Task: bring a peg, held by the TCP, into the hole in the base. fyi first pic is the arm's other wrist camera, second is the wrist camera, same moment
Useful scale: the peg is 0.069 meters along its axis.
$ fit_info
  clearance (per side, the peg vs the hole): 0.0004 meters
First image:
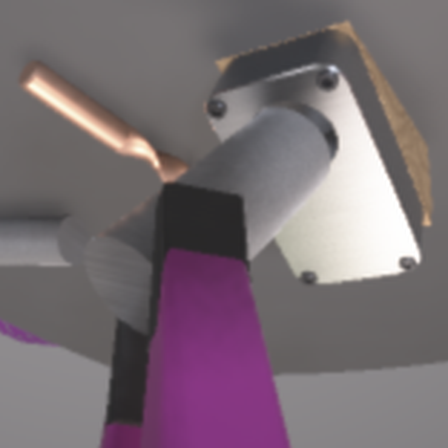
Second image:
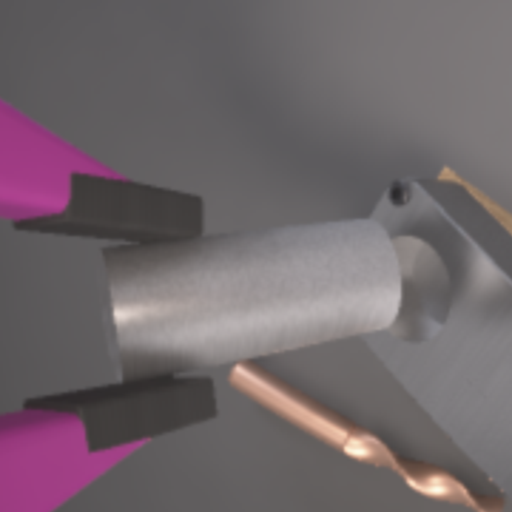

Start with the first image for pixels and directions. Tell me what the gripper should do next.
Tilt the peg's rear end 18.7 deg to the right, pivoting on its leading end. Shift the peg 0.60 cm away from the viewer. Then slide it straight in.
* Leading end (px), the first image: [287, 151]
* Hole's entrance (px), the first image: [293, 139]
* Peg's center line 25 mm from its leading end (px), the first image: [240, 194]
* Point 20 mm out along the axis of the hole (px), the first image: [278, 181]
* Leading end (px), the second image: [371, 274]
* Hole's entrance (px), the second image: [407, 289]
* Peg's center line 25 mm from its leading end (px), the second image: [284, 288]
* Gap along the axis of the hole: 1.30 cm
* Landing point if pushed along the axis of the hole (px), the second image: [402, 268]
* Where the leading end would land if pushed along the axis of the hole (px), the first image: [296, 125]
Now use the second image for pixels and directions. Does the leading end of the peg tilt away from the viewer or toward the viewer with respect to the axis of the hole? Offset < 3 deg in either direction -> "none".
Toward
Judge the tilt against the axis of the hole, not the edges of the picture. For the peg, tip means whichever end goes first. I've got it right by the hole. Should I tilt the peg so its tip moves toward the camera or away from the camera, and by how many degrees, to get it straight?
Tip away from the camera, 18.7°
